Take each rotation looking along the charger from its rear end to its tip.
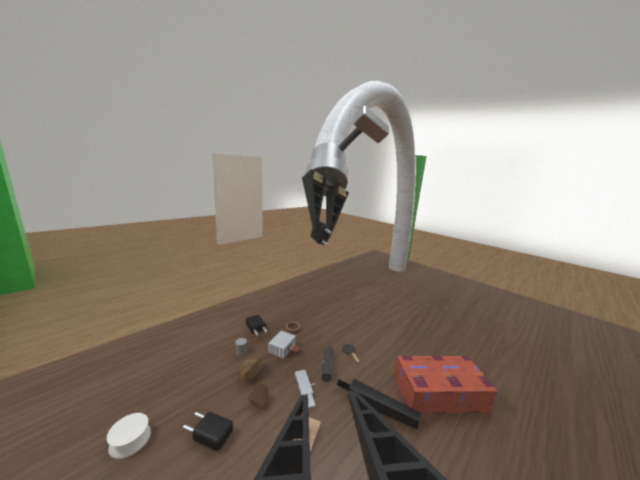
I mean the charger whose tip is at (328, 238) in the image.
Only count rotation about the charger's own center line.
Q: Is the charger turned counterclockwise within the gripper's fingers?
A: No
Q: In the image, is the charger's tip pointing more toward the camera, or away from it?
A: Toward
